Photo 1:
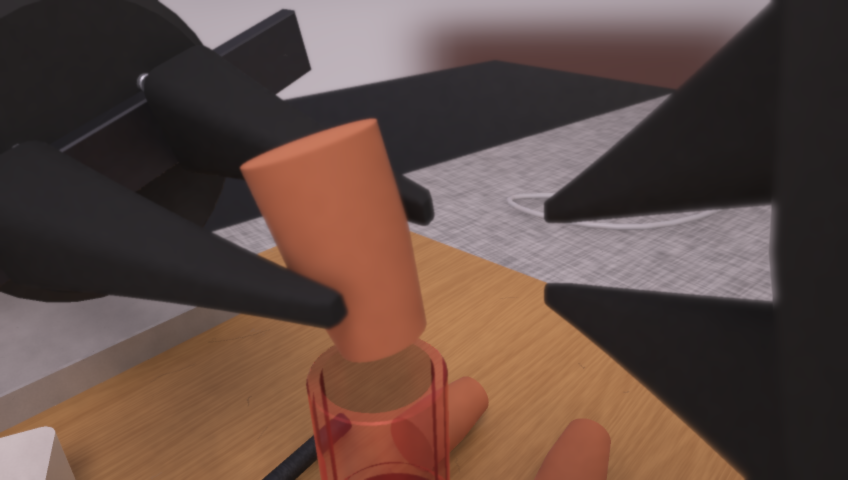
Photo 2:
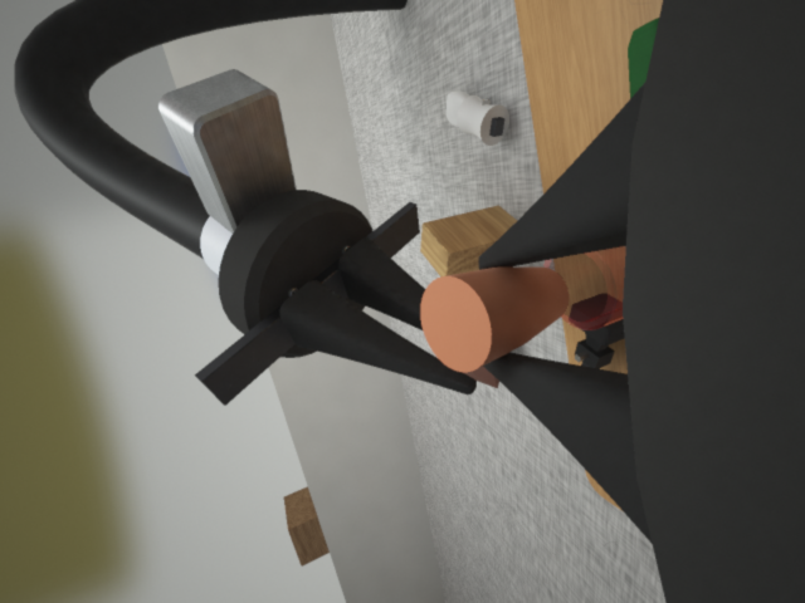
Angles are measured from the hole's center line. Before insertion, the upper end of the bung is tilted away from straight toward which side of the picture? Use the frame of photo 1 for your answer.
Left

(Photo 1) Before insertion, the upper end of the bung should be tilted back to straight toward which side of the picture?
Right

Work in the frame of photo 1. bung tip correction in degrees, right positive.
-15

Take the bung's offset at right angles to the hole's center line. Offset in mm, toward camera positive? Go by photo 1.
2.2 mm

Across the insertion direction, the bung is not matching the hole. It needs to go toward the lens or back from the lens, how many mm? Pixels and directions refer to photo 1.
Back from the lens, 2.2 mm.

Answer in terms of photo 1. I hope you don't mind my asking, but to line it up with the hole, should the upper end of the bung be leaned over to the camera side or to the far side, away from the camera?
Camera side

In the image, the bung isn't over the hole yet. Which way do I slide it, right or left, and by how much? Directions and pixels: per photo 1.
Left, 1.8 mm

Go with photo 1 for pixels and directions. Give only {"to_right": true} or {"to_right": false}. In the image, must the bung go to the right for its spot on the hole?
{"to_right": false}
